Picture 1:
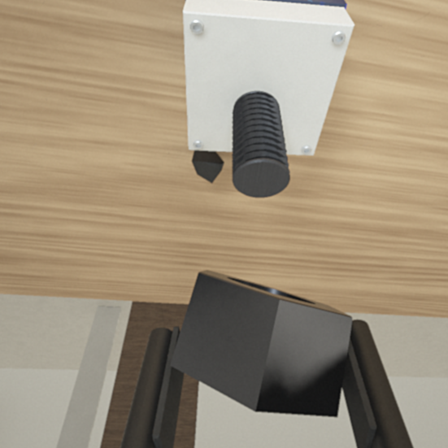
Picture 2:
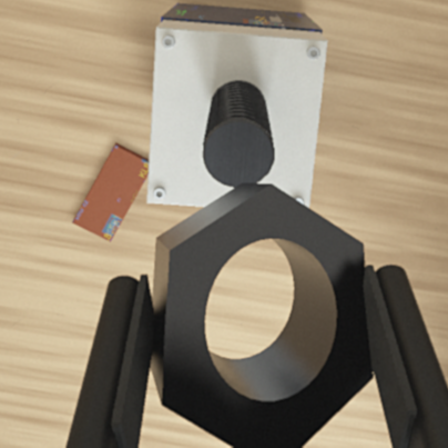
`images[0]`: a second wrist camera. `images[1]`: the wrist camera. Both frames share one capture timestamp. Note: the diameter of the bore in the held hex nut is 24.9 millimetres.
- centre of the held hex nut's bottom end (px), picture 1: (270, 290)
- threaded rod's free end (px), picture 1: (261, 181)
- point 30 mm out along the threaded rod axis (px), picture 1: (266, 250)
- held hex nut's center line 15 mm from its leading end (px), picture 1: (256, 351)
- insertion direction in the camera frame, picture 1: [-0.03, -0.68, 0.74]
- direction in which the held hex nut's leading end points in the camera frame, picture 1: [0.26, -0.90, 0.34]
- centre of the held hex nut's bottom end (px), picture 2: (240, 290)
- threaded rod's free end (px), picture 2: (238, 155)
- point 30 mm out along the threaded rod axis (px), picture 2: (238, 206)
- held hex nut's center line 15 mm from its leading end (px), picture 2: (263, 308)
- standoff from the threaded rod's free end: 47.1 mm
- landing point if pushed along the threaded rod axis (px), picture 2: (240, 183)
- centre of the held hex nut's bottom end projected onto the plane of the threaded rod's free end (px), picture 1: (260, 164)
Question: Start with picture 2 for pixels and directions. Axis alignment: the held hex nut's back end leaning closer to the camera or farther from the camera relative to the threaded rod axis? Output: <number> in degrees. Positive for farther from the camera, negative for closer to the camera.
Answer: -27
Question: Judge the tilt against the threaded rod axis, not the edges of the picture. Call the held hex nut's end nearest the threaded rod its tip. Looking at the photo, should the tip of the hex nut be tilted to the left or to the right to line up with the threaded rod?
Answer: To the right.
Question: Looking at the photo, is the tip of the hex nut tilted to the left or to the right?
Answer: To the left.
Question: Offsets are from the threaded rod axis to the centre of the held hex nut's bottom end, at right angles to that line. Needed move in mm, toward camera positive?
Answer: 9.6 mm
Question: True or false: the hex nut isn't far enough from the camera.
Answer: False
